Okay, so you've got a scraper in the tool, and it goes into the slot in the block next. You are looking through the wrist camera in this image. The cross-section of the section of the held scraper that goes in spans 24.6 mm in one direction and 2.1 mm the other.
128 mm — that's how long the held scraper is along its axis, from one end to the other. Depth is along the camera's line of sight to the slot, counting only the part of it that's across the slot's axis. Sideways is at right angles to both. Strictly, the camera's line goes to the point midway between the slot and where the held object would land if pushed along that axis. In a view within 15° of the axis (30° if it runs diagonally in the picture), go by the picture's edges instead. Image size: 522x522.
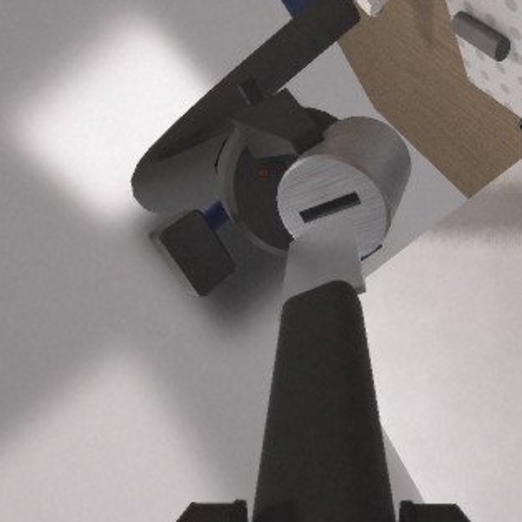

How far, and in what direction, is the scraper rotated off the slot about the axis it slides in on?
3.8 degrees clockwise
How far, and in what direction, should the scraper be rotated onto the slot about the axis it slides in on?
3.8 degrees counterclockwise
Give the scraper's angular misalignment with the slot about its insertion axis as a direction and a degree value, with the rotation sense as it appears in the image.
clockwise 3.8 deg
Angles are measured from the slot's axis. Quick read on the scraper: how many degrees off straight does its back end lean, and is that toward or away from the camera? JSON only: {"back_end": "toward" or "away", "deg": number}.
{"back_end": "toward", "deg": 18.4}
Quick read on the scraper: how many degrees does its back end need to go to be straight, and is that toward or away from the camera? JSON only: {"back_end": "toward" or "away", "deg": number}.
{"back_end": "away", "deg": 18.4}
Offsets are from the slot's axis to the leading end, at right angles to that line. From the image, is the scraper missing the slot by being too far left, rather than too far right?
No
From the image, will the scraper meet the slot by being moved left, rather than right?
Yes
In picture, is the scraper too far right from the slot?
Yes
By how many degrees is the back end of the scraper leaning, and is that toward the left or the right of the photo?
11.6°, toward the right.
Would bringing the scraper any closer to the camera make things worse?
Yes
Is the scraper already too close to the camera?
Yes
